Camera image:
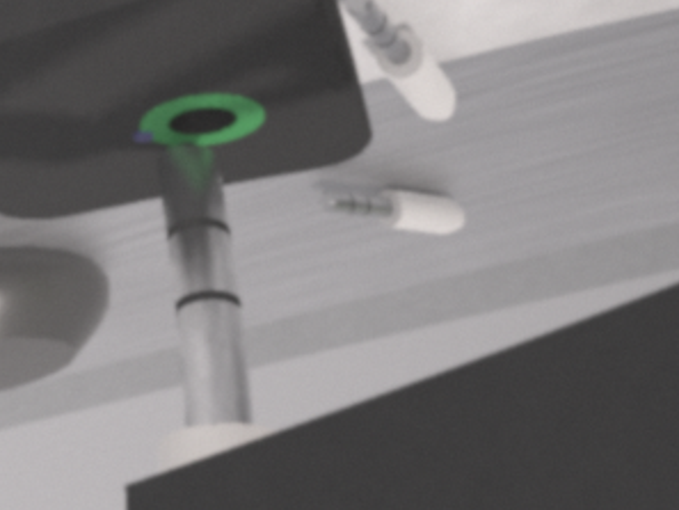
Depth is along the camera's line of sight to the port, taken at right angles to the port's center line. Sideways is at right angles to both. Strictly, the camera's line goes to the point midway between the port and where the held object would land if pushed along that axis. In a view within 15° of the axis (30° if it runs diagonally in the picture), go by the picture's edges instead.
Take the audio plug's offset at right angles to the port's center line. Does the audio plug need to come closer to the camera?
Yes.
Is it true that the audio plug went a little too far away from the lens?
Yes
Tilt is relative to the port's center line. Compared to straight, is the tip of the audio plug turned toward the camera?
No
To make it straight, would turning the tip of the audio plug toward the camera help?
Yes
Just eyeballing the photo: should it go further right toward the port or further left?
It should go further right.
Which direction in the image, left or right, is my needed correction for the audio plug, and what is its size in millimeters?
Right, 2.3 mm
